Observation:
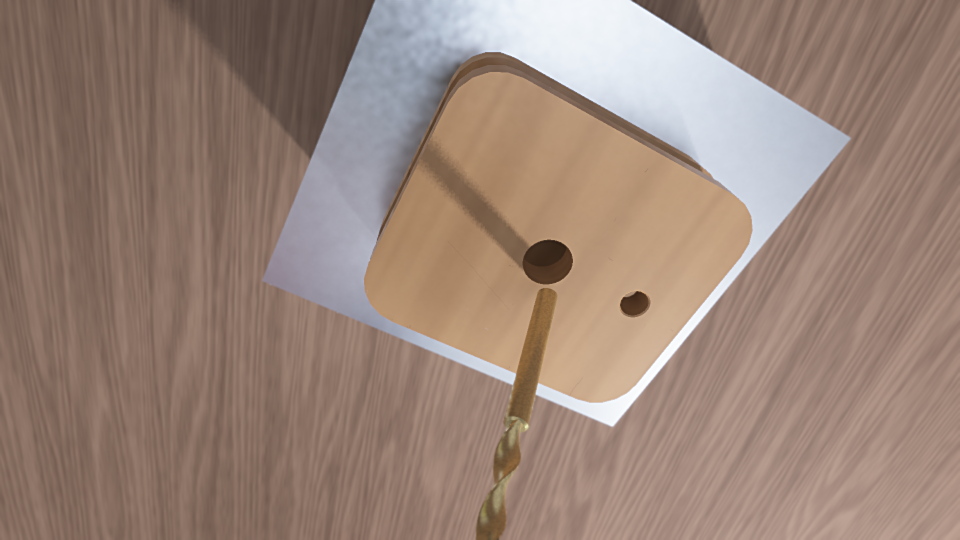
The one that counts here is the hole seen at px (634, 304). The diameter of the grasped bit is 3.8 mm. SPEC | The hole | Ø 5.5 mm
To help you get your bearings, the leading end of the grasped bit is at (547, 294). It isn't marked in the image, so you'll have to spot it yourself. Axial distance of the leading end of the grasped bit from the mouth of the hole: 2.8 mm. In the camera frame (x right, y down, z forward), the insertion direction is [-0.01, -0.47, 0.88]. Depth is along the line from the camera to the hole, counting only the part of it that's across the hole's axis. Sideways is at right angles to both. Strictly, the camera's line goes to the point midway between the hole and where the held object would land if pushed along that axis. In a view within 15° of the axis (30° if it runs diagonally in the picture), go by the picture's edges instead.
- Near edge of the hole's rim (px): (631, 292)
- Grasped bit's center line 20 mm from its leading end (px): (527, 377)
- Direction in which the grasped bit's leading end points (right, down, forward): [0.25, -0.64, 0.73]
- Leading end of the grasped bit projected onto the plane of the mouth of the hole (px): (546, 286)
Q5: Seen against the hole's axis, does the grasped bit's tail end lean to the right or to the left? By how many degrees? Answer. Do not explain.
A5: 19° left
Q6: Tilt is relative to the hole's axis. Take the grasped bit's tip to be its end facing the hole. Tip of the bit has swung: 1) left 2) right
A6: 2
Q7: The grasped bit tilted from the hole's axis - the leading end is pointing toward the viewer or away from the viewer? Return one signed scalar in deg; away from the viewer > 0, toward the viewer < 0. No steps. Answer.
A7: -7
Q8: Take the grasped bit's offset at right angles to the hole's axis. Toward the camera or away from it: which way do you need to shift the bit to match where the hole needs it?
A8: Away
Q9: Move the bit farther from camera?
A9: Yes
